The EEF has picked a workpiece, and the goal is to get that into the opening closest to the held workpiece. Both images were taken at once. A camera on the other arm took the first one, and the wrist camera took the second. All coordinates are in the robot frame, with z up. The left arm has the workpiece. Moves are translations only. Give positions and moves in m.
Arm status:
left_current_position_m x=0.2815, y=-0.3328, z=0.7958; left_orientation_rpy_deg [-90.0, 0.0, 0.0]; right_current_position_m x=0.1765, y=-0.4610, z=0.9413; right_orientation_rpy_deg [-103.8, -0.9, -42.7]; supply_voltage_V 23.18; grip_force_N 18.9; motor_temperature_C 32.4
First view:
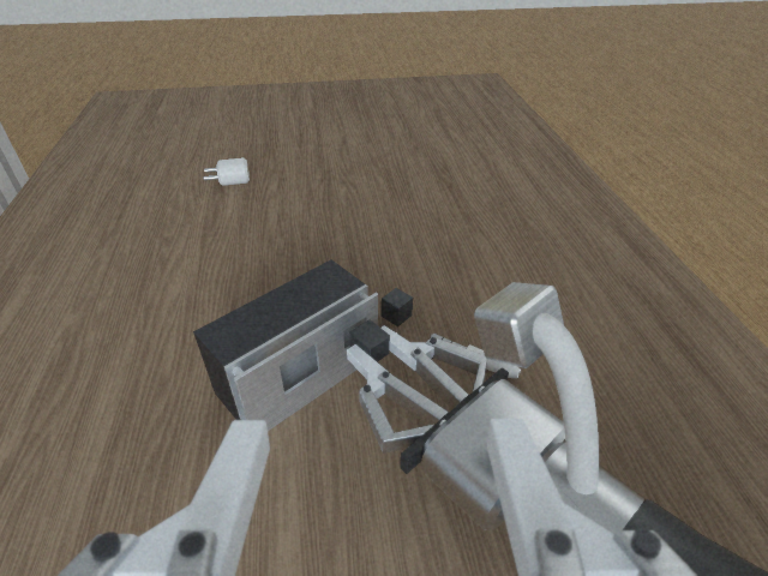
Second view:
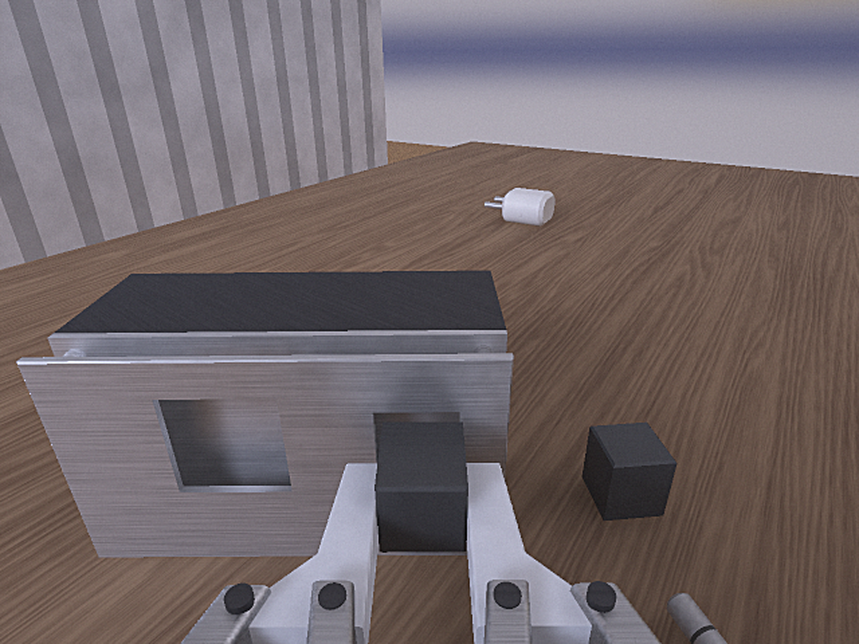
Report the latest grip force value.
18.9 N
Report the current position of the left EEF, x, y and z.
x=0.2815, y=-0.3328, z=0.7958
